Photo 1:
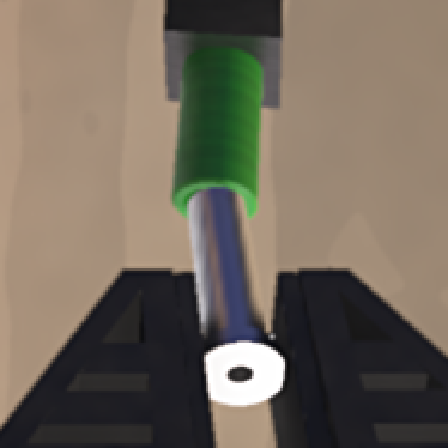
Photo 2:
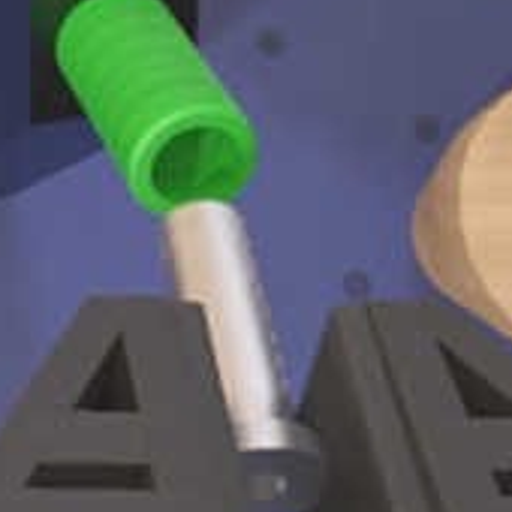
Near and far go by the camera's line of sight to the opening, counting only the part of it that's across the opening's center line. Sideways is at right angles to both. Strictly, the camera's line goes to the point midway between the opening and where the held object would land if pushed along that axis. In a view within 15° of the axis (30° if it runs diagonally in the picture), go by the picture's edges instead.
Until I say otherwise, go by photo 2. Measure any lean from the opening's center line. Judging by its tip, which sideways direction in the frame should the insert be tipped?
Left
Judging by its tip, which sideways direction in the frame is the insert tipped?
Right
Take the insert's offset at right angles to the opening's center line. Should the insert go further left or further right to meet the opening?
right
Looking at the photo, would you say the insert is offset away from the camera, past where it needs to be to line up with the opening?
Yes
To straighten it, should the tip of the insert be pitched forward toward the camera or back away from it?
The tip should be pitched back away from the camera.
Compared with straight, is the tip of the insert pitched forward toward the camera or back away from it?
The tip is pitched forward toward the camera.
